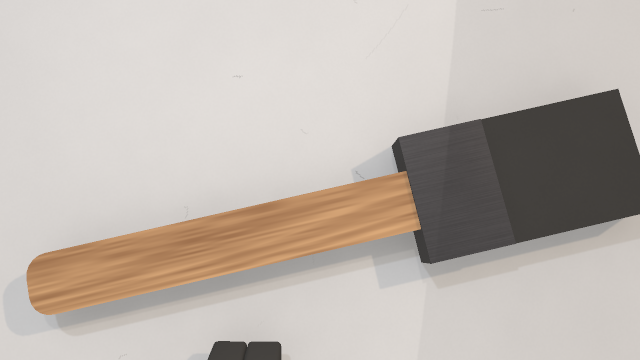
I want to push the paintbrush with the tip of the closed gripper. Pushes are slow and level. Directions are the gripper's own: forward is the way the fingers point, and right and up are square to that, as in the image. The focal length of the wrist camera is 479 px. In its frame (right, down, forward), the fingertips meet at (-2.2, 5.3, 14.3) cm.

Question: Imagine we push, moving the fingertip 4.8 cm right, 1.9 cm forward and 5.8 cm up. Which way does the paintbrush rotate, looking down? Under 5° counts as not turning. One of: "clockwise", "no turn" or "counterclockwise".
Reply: clockwise

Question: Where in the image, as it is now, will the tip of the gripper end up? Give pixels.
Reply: (404, 157)

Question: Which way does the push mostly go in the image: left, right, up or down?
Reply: up

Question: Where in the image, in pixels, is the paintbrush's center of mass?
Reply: (391, 205)

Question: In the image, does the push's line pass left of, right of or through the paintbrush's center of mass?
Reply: Left of it

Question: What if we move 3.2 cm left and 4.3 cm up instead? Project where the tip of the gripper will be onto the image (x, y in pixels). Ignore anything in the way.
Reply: (131, 214)
